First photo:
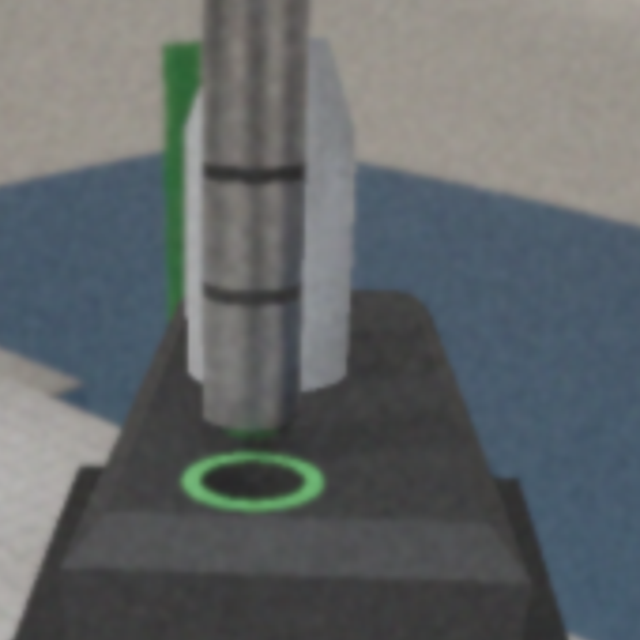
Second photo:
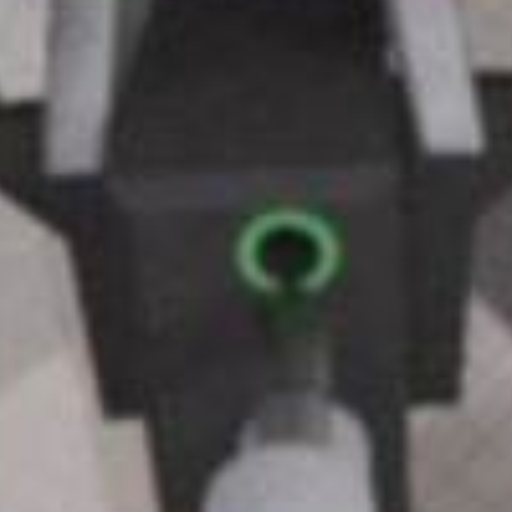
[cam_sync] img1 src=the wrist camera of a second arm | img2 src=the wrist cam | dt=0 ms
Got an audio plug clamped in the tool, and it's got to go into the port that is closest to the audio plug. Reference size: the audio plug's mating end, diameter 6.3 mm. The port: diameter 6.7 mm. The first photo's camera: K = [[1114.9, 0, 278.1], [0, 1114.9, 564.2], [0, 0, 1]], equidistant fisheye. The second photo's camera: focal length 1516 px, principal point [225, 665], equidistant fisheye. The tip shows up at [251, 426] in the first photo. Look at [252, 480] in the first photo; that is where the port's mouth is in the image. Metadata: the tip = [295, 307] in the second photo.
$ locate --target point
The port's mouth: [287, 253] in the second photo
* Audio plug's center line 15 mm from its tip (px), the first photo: [253, 199]
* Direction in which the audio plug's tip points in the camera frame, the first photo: [-0.02, 0.88, 0.47]
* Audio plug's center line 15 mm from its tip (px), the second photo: [292, 399]
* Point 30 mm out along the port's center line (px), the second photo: [280, 453]
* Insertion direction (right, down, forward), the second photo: [0.05, -0.72, 0.69]
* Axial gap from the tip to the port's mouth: 1.8 mm
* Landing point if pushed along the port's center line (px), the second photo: [295, 296]
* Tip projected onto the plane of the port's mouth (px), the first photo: [250, 451]
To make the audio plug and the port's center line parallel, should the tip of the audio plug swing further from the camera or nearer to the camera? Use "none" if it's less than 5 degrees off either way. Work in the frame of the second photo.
none
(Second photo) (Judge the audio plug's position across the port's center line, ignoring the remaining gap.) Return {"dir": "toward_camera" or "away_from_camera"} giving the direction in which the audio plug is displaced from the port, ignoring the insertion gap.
{"dir": "away_from_camera"}
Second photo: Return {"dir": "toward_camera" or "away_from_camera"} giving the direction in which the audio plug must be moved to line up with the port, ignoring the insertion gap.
{"dir": "toward_camera"}
